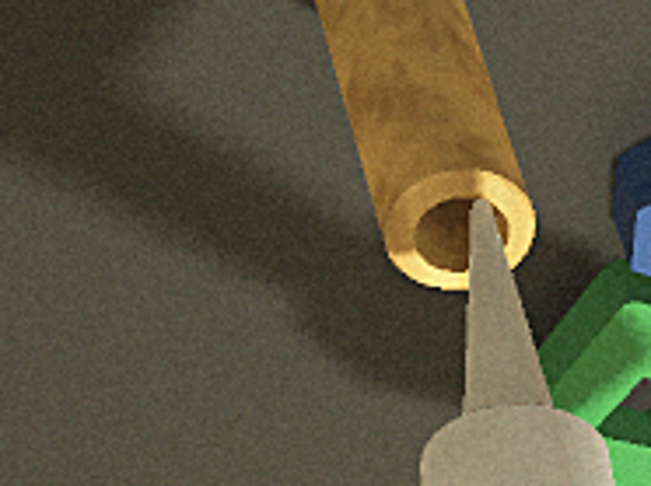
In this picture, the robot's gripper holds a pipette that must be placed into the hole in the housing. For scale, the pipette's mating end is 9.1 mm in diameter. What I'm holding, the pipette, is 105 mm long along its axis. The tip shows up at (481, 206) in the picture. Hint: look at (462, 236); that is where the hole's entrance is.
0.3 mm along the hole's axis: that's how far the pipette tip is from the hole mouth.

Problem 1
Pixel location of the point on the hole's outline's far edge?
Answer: (473, 270)
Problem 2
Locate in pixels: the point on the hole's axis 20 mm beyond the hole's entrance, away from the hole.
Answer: (514, 404)
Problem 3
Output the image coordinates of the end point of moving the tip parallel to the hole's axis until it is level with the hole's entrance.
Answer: (480, 204)
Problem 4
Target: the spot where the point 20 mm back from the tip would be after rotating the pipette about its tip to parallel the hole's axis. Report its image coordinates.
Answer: (535, 379)
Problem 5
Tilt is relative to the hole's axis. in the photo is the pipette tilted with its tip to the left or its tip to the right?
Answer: right
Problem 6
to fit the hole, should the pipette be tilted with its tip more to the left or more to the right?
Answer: left
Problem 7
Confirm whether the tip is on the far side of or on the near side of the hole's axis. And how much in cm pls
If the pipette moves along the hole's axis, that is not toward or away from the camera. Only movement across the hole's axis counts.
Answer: 0.32 cm to the near side
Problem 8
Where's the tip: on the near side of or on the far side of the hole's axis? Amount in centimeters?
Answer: 0.32 cm to the near side
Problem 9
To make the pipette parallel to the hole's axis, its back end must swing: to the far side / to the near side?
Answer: far side
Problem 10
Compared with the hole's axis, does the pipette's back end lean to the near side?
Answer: yes
